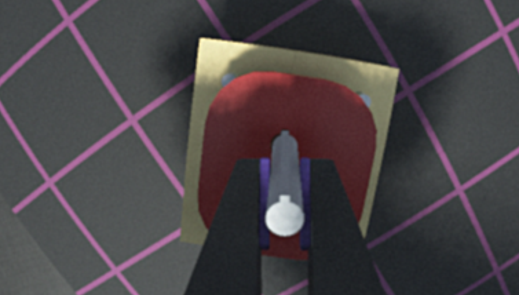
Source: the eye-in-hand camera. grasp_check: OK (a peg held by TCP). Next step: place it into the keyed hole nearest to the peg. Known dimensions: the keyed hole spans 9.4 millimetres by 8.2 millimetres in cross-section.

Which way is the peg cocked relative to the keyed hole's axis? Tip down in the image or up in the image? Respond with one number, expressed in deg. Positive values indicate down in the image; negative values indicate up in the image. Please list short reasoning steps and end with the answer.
Tip at (285, 146)
50 mm back along its center line: (284, 213)
If it were straight, that would be at (290, 200)
The difference has a component of 12.6 px down in the image
At about 4.47 px/mm, that's 12.6 / 4.47 = 2.8 mm
Its tail end leans asin(2.8 / 50) = 3° that way, so its tip points up in the image
Final answer: -3
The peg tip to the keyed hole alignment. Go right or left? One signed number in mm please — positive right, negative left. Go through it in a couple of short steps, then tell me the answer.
Tip at (285, 146), keyed hole at (282, 145)
Gap along the axis ≈ 1.9 mm
Pushed straight in, it lands at (284, 145)
Its miss has a component of 2.1 px right
Scale that way ≈ 3.13 px/mm
Offset = 2.1 / 3.13 = 0.7 mm
Final answer: -0.7
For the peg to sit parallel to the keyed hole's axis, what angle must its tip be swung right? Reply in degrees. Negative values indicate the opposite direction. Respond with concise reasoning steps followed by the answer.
Tip at (285, 146)
50 mm back along its center line: (284, 213)
If it were straight, that would be at (290, 200)
The difference has a component of 6.0 px left
At about 4.78 px/mm, that's 6.0 / 4.78 = 1.3 mm
Its tail end leans asin(1.3 / 50) = 1° that way, so its tip points right
Final answer: -1
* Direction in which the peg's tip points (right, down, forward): [0.00, -0.30, 0.95]
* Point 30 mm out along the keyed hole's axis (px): (285, 171)
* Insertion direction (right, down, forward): [-0.02, -0.25, 0.97]
